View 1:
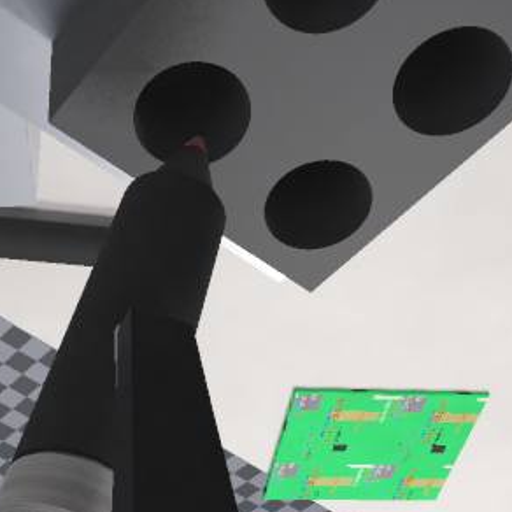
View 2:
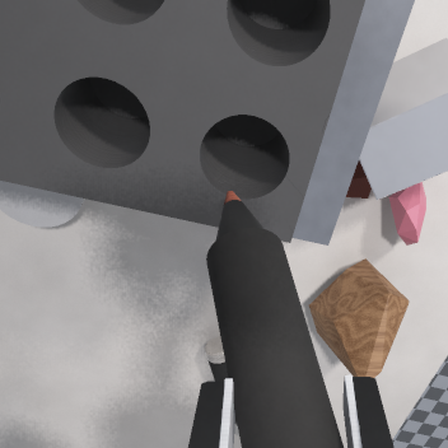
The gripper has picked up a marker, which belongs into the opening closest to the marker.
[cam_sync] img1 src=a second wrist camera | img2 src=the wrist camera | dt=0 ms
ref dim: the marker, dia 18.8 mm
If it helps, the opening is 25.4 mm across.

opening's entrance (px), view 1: (192, 116)
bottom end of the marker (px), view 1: (198, 139)
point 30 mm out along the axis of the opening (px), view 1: (209, 194)
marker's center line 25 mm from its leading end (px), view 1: (170, 220)
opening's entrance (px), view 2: (244, 158)
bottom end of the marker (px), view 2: (230, 193)
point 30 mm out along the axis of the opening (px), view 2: (240, 210)
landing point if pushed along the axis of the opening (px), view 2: (233, 166)
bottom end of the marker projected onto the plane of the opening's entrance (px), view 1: (189, 100)
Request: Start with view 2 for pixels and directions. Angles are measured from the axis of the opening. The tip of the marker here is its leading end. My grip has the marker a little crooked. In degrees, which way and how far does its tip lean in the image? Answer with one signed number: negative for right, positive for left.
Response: 14°
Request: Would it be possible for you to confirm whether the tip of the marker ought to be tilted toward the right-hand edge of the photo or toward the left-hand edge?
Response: It ought to be tilted toward the right-hand edge.
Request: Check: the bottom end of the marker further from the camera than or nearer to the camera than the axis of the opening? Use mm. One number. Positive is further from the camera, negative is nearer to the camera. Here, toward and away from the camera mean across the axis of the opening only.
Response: 2.8
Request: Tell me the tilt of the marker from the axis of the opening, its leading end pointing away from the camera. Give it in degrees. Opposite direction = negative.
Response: -12
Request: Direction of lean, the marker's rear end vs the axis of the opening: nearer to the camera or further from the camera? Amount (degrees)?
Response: 12 degrees further
